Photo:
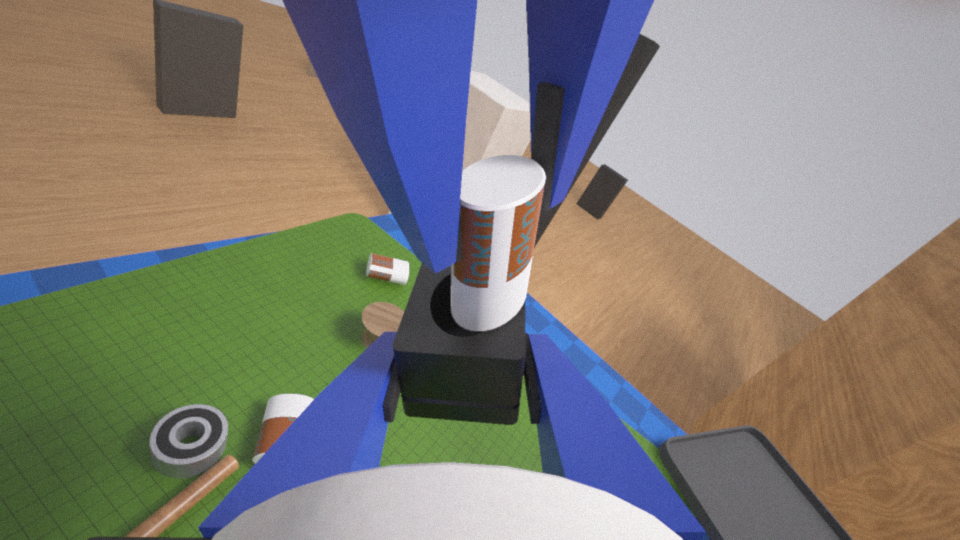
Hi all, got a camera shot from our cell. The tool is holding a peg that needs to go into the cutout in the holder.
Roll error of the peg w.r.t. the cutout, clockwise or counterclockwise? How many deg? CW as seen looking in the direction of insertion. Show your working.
Across its leading end, its midline runs from (463, 286) to (518, 308)
Matched to the cutout, that would run from (459, 294) to (520, 300)
So it's rolled about 23° clockwise
Answer: clockwise, 23°

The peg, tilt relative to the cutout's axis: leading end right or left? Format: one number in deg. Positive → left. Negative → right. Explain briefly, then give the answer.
Leading end at (489, 297)
30 mm back along its center line: (497, 205)
If it were straight, that would be at (493, 200)
The difference has a component of 4.6 px right
At about 4.2 px/mm, that's 4.6 / 4.2 = 1.1 mm
Its tail end leans asin(1.1 / 30) = 2° that way, so its leading end points left
Answer: 2

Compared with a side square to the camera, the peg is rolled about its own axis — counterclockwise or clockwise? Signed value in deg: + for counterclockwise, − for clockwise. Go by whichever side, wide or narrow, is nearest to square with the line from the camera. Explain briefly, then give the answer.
Across its leading end, its midline runs from (463, 286) to (518, 308)
Square to the camera, that would run from (459, 294) to (520, 300)
So it's rolled about 24° clockwise
Answer: -24

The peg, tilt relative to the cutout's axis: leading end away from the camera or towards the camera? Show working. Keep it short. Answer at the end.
Leading end at (489, 297)
30 mm back along its center line: (497, 205)
If it were straight, that would be at (493, 200)
The difference has a component of 4.0 px towards the camera
At about 1.88 px/mm, that's 4.0 / 1.88 = 2.1 mm
Its tail end leans asin(2.1 / 30) = 4° that way, so its leading end points away from the camera
Answer: away

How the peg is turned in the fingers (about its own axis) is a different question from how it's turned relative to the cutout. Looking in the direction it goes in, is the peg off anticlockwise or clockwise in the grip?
anticlockwise

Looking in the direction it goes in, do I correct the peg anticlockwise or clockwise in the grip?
clockwise

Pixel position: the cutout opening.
(467, 298)

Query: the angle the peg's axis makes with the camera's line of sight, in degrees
46°

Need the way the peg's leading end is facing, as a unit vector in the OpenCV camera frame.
[-0.05, 0.77, 0.64]

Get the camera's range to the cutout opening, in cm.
11.4 cm

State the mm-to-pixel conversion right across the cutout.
3.5

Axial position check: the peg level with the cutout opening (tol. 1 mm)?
yes

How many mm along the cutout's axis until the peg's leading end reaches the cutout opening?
0.9 mm

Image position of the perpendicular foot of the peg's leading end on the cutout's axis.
(467, 296)
